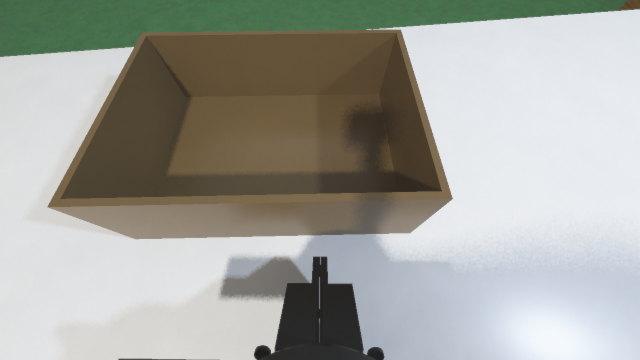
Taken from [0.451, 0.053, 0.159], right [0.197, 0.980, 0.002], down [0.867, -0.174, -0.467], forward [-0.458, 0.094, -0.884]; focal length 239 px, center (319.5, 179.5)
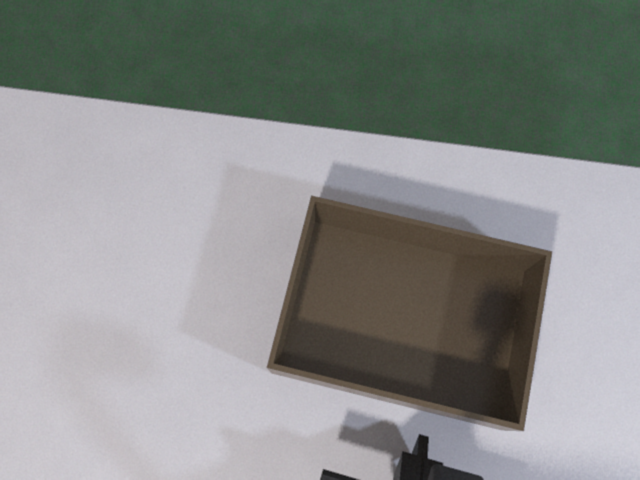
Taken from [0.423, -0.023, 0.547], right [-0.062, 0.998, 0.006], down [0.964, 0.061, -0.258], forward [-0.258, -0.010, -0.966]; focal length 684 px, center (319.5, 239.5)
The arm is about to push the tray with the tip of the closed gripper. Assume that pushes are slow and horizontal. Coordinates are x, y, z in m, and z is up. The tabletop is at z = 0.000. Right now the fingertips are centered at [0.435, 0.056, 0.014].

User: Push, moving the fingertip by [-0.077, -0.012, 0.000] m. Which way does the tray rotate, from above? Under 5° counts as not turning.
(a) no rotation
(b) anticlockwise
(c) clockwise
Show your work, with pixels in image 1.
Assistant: The push goes from [319, 272] to [282, 162].
In image 1, it goes mostly up.
The center of mass is at [275, 138]. Projected to the push's height, it's at [276, 143].
The push's line passes through the center of mass.
Pushing up, through the center of mass, slides it with almost no turn.
Answer: a
